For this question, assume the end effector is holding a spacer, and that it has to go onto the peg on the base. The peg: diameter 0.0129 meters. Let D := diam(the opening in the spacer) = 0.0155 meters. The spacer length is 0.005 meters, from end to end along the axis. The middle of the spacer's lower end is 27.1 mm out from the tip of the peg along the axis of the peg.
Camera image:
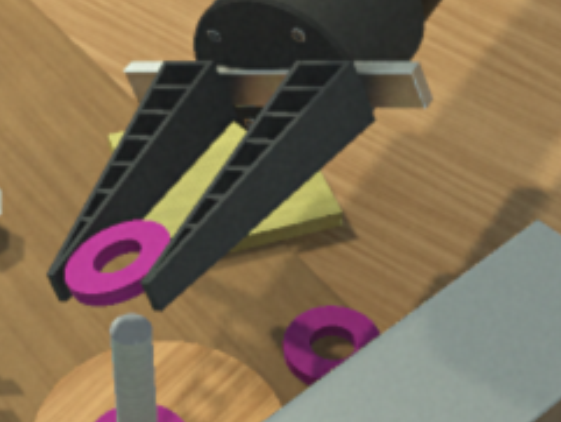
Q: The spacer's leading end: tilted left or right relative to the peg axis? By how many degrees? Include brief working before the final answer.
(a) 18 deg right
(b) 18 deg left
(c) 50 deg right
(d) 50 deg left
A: Leading end at (123, 269)
10 mm back along its center line: (110, 242)
If it were straight, that would be at (121, 245)
The difference has a component of 10.7 px left
At about 3.42 px/mm, that's 10.7 / 3.42 = 3.1 mm
Its tail end leans asin(3.1 / 10) = 18° that way, so its leading end points right
=> a
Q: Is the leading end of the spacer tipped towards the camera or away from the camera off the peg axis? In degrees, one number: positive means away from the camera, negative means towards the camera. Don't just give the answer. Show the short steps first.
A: If it were straight, the spacer would be seen about 45° from end-on
It's seen about 58° from end-on
Its tail end leans 58 - 45 = 13° away from the camera, so its leading end points towards the camera
=> -13
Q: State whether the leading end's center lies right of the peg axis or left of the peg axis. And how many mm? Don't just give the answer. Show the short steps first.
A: Leading end at (123, 269), peg at (130, 329)
Gap along the axis ≈ 27.1 mm
Pushed straight on, it lands at (127, 333)
Its miss has a component of 3.4 px left
Scale that way ≈ 3.3 px/mm
Offset = 3.4 / 3.3 = 1.0 mm
=> left, 1.0 mm
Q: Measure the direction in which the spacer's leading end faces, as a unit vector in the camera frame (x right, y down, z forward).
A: [0.36, 0.85, 0.38]
